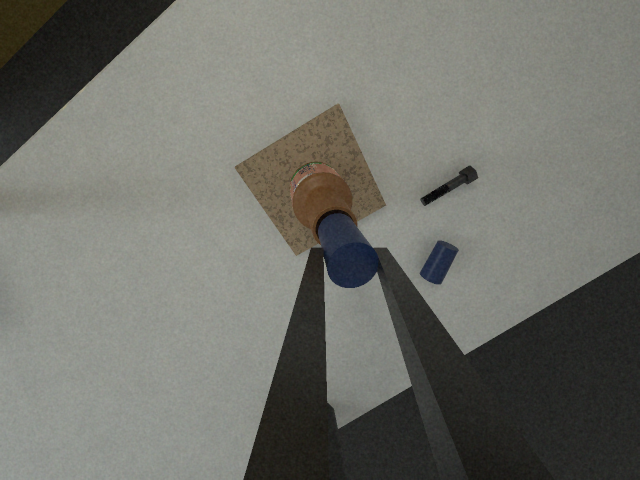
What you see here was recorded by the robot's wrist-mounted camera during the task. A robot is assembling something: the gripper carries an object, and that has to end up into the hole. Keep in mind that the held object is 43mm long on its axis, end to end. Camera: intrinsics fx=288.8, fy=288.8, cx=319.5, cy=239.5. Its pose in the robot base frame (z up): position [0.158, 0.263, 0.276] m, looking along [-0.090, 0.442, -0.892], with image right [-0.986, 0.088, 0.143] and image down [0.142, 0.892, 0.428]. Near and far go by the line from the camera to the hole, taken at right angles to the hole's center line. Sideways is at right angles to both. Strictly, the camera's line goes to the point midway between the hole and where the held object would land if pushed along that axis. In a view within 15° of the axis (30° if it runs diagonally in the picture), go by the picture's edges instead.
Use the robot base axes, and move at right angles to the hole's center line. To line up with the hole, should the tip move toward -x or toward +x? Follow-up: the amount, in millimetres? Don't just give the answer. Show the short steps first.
Move to the right ≈ -0.1 mm, along [-0.94, -0.34, 0.00]
Move away from the viewer ≈ 0.0 mm, along [-0.34, 0.94, 0.00]
x: -0.1 × -0.94 + 0.0 × -0.34 = 0.1 mm
Answer: 0.1 mm +x
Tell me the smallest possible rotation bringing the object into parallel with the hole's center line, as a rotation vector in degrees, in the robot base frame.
[0, 0, 0]
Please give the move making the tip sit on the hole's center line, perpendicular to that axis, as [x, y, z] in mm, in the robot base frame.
[0.1, 0.0, 0.0]
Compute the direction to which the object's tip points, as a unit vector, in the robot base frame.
[0.00, -0.01, -1.00]
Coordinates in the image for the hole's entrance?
[335, 228]
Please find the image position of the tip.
[336, 230]
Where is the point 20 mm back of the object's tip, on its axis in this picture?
[343, 245]
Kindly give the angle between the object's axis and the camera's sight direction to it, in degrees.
27
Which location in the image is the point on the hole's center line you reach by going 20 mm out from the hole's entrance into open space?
[341, 241]
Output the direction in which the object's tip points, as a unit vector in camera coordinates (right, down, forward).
[-0.14, -0.43, 0.89]
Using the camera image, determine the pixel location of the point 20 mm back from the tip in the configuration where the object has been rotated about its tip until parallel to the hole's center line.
[343, 244]
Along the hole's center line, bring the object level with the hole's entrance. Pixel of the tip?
[335, 228]
